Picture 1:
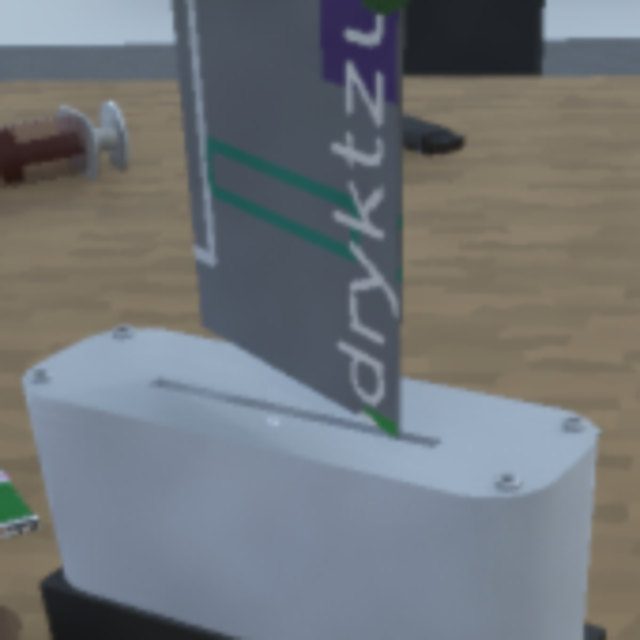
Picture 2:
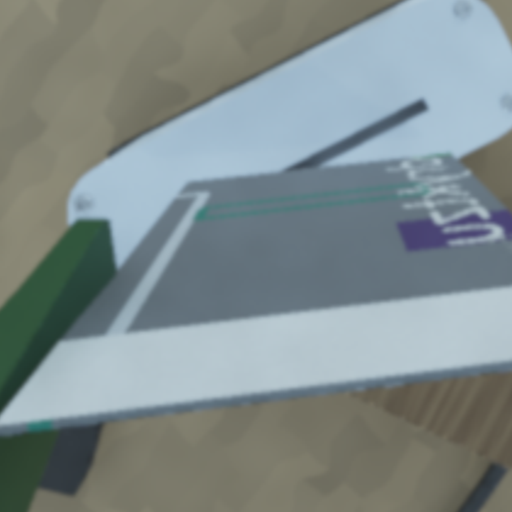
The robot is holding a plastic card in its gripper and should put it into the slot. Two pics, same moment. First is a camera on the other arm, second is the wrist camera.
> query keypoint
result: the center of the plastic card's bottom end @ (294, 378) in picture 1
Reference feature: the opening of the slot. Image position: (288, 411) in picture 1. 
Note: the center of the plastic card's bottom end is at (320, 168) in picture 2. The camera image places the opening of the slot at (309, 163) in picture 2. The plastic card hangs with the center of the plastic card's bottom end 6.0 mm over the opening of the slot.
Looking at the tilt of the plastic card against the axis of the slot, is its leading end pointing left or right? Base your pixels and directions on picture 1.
Left

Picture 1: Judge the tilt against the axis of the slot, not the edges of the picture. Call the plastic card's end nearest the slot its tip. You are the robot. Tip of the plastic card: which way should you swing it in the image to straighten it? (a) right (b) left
a

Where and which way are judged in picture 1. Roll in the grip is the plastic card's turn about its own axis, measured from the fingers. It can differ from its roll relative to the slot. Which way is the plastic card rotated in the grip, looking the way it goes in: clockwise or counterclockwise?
counterclockwise

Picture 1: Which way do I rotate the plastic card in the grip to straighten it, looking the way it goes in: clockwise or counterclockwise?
clockwise

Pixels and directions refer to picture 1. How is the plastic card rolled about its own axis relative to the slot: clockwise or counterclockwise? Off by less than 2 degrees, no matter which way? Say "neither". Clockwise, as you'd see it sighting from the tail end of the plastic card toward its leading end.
Clockwise

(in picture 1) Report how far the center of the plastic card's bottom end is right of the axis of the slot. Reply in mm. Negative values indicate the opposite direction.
+1.4

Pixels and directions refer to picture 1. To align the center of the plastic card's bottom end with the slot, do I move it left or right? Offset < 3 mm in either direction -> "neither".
neither

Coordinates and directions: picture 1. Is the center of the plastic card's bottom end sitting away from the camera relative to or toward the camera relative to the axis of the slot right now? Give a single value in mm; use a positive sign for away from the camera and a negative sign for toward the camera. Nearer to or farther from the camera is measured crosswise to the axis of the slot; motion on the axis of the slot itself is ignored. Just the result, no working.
-2.0

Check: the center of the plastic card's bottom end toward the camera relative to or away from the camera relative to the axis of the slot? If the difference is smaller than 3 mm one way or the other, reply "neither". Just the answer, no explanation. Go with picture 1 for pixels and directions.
neither

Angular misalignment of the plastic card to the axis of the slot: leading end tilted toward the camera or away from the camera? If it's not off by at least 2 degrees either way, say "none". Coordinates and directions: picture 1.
none

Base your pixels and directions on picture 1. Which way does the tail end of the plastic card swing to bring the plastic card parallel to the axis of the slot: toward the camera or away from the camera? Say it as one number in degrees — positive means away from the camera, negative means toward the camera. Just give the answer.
+1
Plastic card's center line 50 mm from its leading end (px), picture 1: (276, 8)
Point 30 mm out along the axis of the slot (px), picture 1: (271, 213)
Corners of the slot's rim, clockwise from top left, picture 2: (189, 217), (423, 97), (429, 109), (196, 230)
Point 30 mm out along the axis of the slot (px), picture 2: (302, 203)
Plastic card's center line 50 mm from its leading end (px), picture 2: (322, 248)
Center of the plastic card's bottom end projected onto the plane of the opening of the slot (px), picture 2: (321, 162)
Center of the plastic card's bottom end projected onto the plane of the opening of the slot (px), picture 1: (297, 415)
